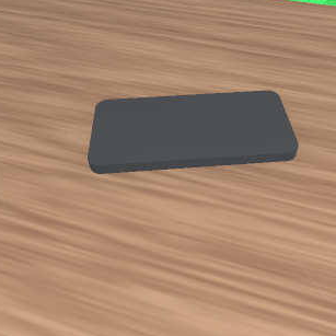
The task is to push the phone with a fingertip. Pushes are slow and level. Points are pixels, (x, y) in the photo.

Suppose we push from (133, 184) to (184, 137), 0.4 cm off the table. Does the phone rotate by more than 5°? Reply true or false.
true
